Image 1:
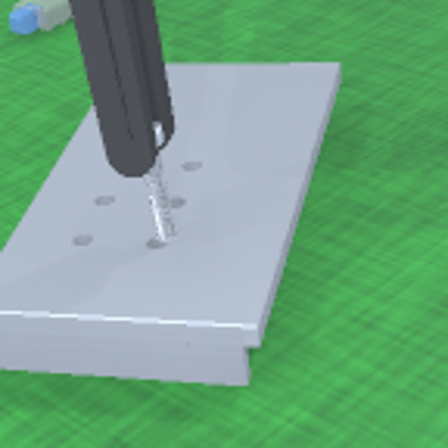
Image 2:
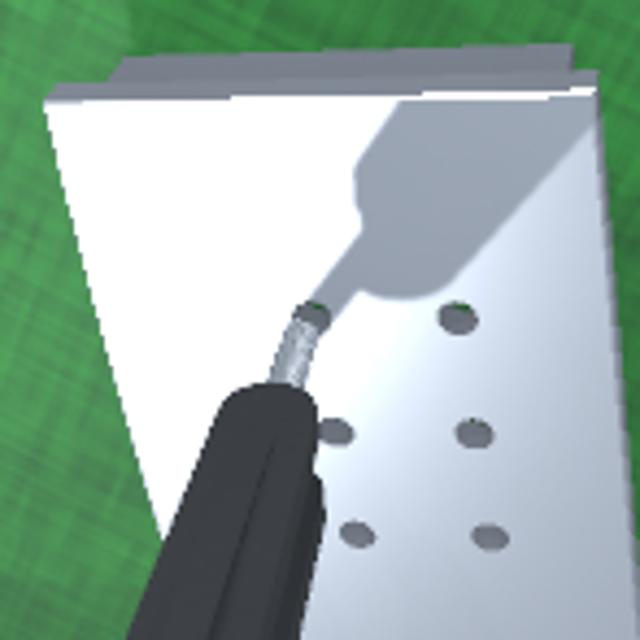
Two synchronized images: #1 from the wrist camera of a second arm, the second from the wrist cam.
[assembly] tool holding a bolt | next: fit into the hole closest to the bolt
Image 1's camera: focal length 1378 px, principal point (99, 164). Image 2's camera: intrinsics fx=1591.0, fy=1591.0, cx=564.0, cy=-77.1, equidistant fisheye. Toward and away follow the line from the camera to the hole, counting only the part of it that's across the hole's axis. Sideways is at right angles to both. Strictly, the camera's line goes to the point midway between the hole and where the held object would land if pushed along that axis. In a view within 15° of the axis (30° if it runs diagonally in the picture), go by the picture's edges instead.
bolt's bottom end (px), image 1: (167, 236)
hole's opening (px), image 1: (157, 242)
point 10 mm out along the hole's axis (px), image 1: (151, 198)
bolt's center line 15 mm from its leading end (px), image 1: (153, 171)
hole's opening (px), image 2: (312, 318)
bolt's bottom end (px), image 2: (301, 334)
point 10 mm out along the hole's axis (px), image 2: (289, 375)
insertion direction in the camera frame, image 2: [0.09, -0.36, 0.93]
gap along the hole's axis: 0.2 mm
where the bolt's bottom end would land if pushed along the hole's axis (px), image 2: (301, 333)
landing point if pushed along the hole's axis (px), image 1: (167, 237)
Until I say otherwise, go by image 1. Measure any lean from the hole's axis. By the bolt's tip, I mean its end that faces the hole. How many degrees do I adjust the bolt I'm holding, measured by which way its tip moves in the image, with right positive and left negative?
-3.4°
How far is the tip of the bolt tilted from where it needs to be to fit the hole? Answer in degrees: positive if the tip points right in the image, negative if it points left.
+3.4°
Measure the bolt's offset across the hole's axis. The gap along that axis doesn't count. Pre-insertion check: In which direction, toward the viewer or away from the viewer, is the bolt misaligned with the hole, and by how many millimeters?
Away from the viewer, 1.5 mm
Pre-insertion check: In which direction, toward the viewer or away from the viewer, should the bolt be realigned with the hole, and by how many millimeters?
Toward the viewer, 1.5 mm
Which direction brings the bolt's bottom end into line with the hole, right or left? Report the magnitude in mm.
left, 2.0 mm
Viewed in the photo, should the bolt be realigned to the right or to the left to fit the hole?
Left
